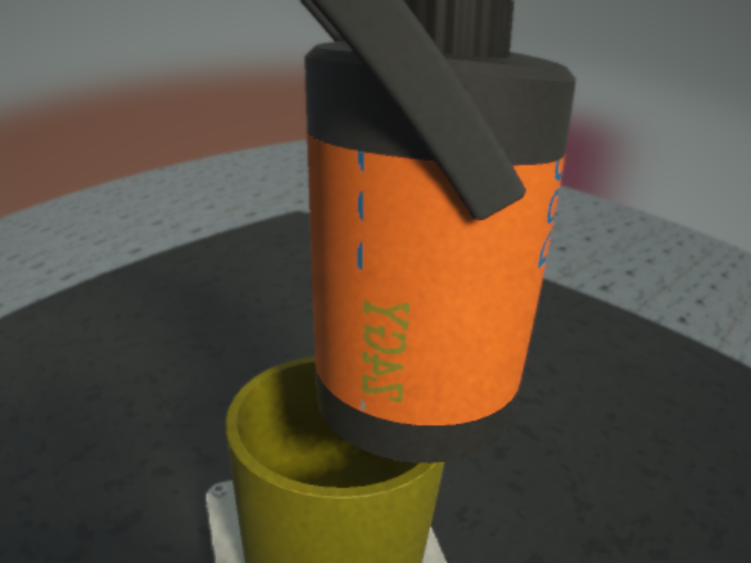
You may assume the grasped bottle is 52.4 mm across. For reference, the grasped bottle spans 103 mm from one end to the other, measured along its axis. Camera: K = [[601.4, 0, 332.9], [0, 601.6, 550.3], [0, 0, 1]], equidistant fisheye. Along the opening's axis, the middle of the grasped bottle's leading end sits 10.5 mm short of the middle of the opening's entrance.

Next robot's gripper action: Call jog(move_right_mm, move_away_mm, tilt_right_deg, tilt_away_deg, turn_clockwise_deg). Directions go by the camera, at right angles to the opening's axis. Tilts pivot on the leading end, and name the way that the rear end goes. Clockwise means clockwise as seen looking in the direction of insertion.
jog(-20.8, 3.8, 2, 0, 0)

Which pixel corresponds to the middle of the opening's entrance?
(338,415)

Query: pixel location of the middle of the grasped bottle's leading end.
(414,401)

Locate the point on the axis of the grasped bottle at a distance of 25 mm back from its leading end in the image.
(422,321)

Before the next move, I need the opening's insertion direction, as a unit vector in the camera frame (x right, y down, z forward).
[-0.02, 0.62, 0.79]

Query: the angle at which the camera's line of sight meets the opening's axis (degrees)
51.0 deg

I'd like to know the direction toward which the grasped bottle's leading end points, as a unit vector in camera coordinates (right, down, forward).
[0.01, 0.61, 0.79]

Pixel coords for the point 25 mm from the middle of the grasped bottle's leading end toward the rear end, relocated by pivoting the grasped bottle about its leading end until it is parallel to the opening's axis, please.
(425,321)

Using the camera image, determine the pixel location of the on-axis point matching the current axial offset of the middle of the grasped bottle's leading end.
(339,386)

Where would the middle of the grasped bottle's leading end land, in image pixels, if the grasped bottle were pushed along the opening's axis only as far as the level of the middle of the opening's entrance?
(410,430)
